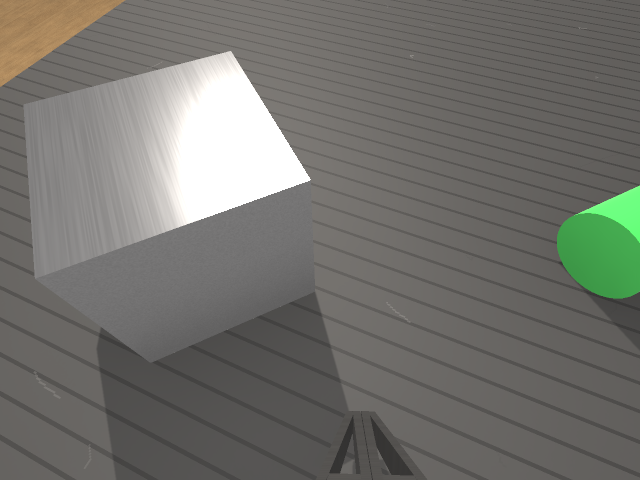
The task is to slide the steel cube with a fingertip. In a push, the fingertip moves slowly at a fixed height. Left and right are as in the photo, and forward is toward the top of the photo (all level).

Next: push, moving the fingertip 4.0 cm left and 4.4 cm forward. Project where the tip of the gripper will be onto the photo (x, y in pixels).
[236, 277]

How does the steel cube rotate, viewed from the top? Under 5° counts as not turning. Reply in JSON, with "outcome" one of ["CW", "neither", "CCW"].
{"outcome": "neither"}
